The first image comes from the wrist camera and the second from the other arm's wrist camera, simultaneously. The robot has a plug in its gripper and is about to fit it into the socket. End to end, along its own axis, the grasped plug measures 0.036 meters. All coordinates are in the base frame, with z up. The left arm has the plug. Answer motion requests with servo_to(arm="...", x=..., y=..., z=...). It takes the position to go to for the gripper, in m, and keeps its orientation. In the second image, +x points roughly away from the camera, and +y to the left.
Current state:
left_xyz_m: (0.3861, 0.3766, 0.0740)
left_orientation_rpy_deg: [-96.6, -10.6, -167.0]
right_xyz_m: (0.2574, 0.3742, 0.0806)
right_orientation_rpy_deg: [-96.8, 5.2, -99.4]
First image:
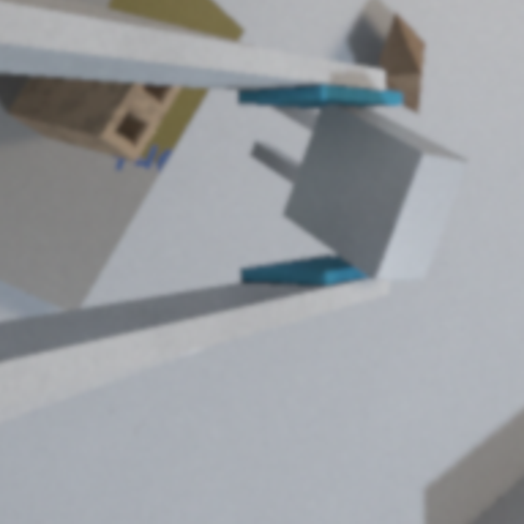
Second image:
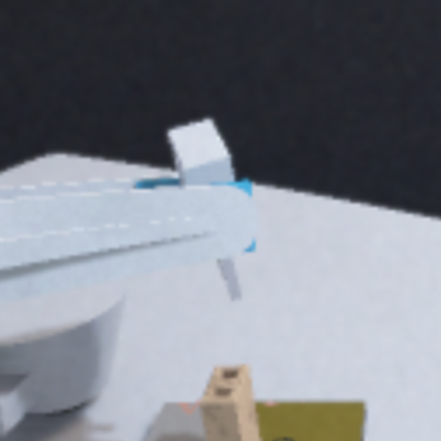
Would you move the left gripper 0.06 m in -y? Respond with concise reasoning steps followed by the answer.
Now at (0.3861, 0.3766, 0.0740)
Move by (0.0000, -0.0600, 0.0000)
x: 0.3861 + 0.0000 = 0.3861
y: 0.3766 - 0.0600 = 0.3166
z: 0.0740 + 0.0000 = 0.0740
Answer: servo_to(arm="left", x=0.3861, y=0.3166, z=0.0740)
